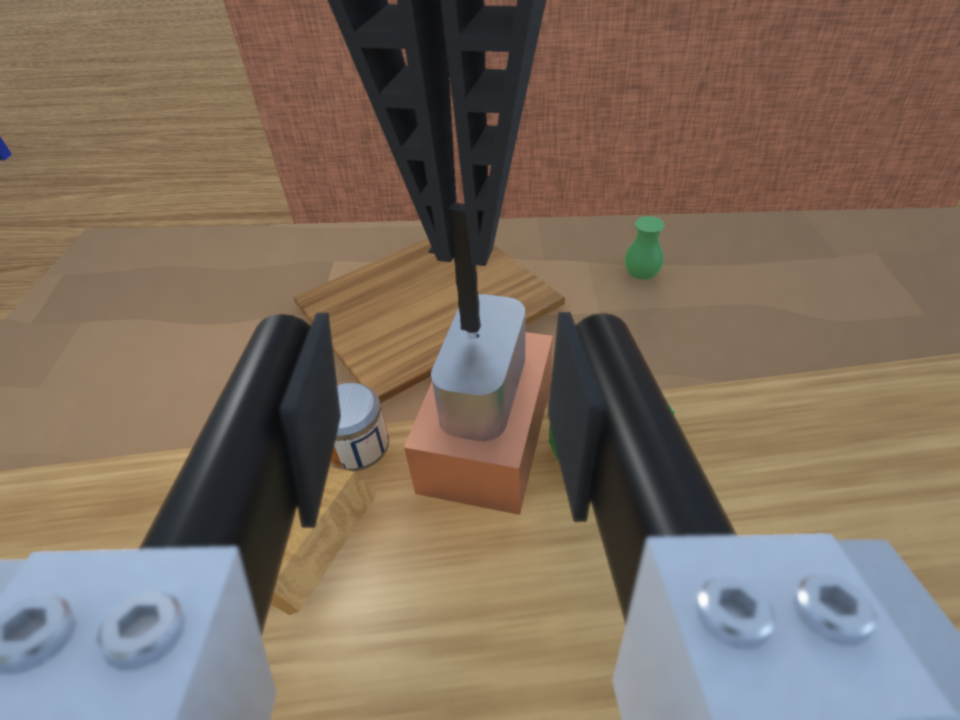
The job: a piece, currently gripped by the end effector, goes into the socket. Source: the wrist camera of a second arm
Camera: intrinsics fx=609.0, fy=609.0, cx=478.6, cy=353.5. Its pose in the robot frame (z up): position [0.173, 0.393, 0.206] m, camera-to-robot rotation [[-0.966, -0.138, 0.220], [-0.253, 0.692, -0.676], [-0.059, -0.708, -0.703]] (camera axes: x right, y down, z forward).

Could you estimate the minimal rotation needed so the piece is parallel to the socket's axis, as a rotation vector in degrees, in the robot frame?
[-1, 0, 0]
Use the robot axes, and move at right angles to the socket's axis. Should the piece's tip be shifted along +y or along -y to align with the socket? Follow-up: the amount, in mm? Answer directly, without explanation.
-y, 3.4 mm
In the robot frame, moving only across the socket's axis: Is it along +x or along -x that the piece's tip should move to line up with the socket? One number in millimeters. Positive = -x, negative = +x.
-0.3
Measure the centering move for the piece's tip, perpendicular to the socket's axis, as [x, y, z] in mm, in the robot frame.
[0.3, -3.4, 0.0]
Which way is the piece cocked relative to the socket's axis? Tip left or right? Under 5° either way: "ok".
ok
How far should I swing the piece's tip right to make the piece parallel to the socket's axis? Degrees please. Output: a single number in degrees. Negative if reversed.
+0.3
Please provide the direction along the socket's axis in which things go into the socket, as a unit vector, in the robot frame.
[0.00, 0.00, -1.00]
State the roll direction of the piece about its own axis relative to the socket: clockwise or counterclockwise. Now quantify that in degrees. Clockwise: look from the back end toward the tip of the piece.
Unclear from this view: somewhere between 7.0° clockwise and 25.0° counterclockwise. I'd look again from closer, or from another side.
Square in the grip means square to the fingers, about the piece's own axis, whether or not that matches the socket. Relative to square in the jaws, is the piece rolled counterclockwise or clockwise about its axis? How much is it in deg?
Can't tell exactly from this view: probably between 13.0° clockwise and 20.0° counterclockwise. A closer look or another angle would help.
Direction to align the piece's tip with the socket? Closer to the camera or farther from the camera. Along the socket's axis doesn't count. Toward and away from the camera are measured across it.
Farther
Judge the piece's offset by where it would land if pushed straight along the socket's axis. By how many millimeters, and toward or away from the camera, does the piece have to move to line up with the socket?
3.3 mm away from the camera.
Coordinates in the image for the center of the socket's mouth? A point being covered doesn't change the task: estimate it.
x=473, y=335
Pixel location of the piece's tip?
x=471, y=337
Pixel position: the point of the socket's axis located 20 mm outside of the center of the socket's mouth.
x=469, y=292
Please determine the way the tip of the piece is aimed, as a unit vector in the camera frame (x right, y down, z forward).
[0.06, 0.72, 0.70]
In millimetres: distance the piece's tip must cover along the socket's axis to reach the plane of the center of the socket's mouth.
2.2 mm
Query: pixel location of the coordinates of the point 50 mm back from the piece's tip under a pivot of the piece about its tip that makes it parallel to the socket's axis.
x=460, y=215
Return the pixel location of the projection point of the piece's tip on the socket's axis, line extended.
x=473, y=330
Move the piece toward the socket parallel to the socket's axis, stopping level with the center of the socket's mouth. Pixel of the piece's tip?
x=472, y=341
